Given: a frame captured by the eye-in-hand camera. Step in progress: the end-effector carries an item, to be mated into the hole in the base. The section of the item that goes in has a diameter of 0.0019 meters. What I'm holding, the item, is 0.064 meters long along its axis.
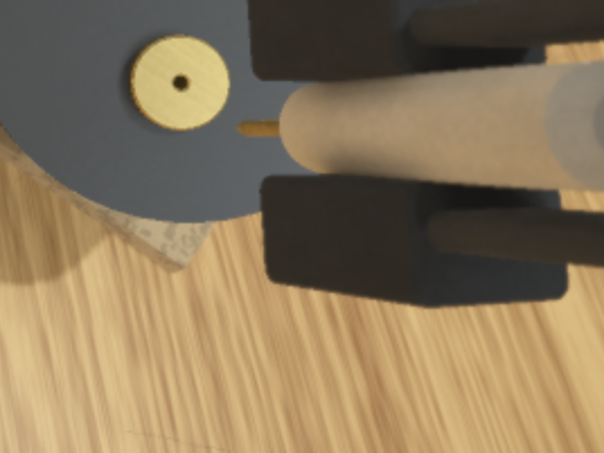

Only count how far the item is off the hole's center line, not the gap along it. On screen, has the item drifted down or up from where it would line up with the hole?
Down

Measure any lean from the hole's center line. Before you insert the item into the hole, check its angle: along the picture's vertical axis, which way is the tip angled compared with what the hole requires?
Down

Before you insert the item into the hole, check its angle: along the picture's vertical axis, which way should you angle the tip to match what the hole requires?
Up

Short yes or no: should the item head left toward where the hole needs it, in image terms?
No

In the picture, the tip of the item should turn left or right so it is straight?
right
